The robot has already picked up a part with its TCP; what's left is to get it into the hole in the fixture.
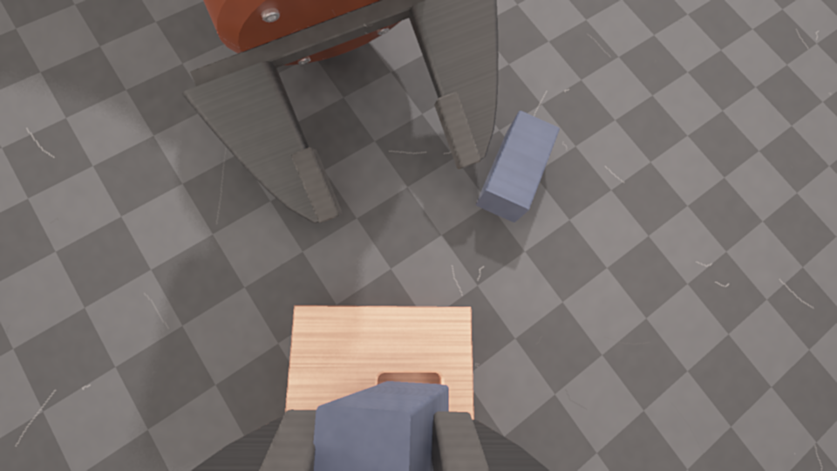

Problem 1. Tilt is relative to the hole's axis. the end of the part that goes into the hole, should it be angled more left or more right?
left
